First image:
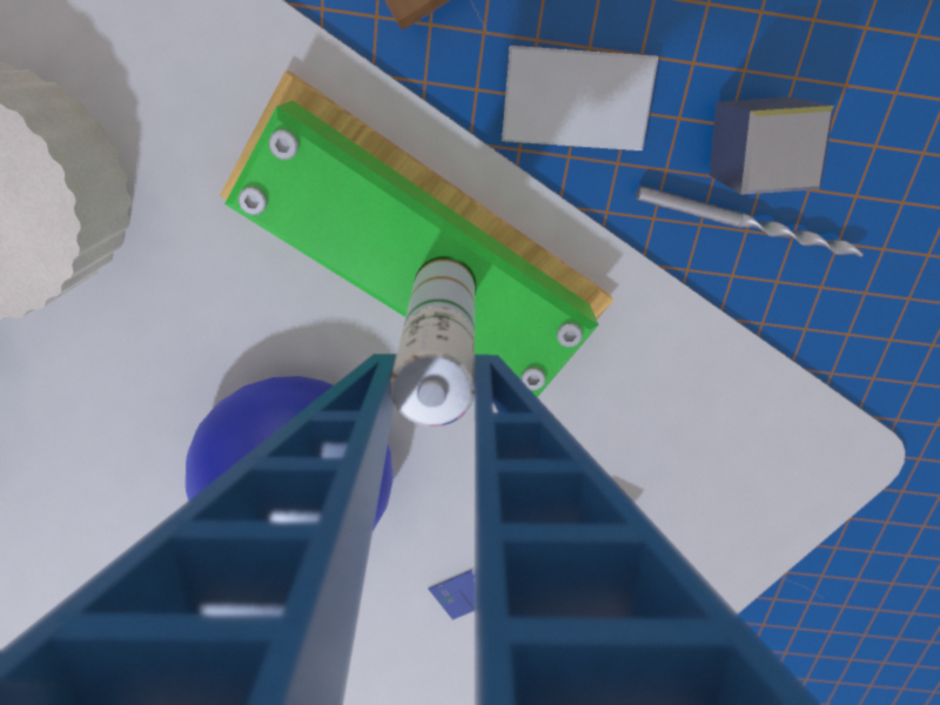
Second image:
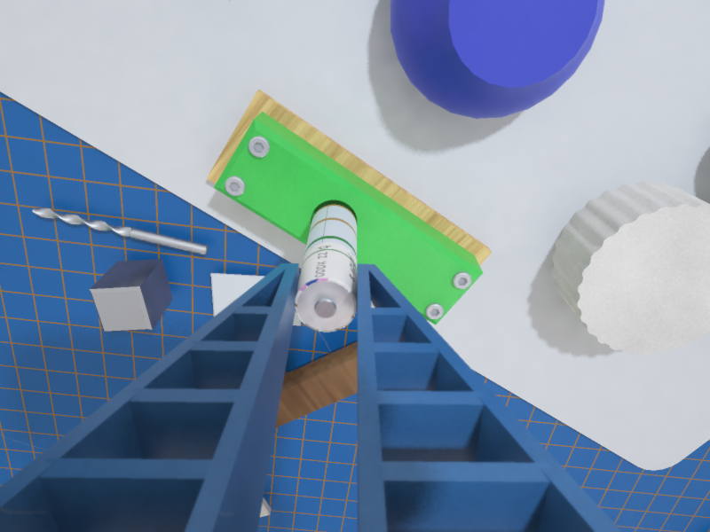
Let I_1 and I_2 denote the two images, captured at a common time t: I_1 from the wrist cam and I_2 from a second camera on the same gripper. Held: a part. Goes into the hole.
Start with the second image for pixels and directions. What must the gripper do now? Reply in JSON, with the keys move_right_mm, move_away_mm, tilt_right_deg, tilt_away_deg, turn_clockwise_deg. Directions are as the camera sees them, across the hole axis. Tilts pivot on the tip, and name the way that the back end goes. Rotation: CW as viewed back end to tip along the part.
{"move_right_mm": -0.2, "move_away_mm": -0.3, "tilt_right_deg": 0, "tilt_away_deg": 0, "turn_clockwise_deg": 0}
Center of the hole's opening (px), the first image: (445,286)
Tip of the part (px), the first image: (444,288)
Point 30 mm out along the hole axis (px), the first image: (439,338)
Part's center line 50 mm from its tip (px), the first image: (432,391)
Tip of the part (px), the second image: (334,225)
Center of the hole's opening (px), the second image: (334,222)
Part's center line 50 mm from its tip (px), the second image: (325,306)
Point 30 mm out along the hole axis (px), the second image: (329,263)
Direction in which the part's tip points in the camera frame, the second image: [0.00, -0.43, 0.90]
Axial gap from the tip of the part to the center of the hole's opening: 2.1 mm
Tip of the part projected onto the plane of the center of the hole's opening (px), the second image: (334,222)
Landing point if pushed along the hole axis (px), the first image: (444,285)
